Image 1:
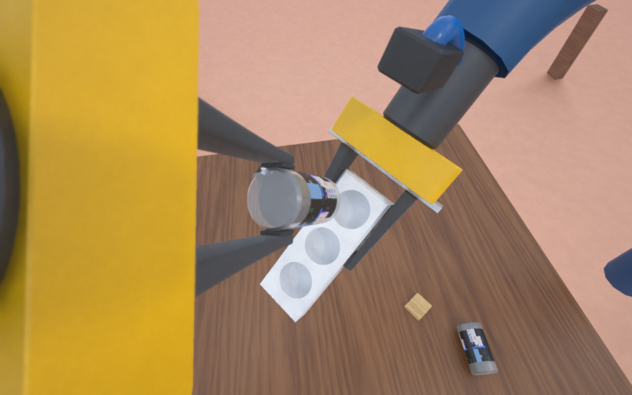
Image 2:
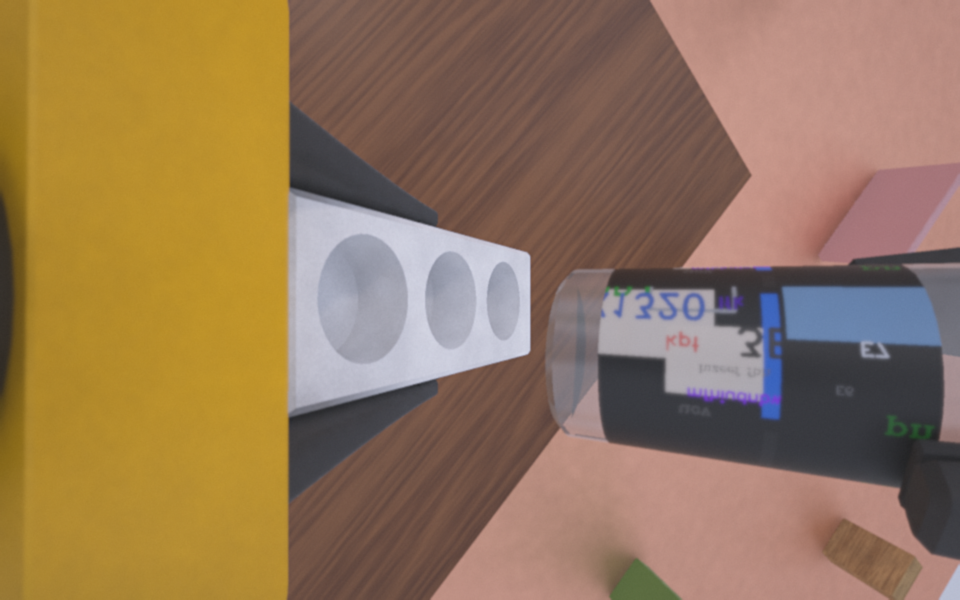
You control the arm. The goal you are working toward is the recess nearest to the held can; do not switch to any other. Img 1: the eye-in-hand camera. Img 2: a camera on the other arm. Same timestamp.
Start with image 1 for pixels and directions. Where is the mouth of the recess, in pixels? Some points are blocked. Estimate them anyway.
(350, 209)
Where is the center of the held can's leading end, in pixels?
(319, 200)
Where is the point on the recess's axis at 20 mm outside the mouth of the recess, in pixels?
(344, 209)
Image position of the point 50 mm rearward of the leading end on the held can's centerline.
(288, 199)
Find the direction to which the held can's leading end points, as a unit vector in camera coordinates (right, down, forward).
[0.40, 0.01, 0.91]
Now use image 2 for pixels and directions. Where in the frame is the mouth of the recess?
(368, 299)
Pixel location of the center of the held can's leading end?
(568, 351)
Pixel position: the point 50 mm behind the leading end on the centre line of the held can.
(851, 370)
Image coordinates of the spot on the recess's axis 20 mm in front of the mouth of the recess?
(425, 298)
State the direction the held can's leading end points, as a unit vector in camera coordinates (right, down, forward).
[-0.89, -0.01, 0.45]
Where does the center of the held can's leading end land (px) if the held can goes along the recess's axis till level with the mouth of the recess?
(365, 341)
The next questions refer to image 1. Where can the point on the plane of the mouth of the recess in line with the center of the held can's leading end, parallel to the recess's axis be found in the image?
(342, 200)
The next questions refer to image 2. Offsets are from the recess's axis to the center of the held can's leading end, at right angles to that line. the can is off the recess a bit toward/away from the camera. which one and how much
toward, 0.8 mm
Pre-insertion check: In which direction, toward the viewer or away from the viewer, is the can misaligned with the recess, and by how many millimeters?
Toward the viewer, 0.8 mm
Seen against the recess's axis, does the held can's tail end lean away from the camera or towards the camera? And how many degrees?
Away, 1°
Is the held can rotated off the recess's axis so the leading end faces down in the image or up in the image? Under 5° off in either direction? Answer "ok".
ok
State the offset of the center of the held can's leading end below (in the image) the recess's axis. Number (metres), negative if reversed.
0.0123
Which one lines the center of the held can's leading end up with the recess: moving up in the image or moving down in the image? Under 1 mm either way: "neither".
Up
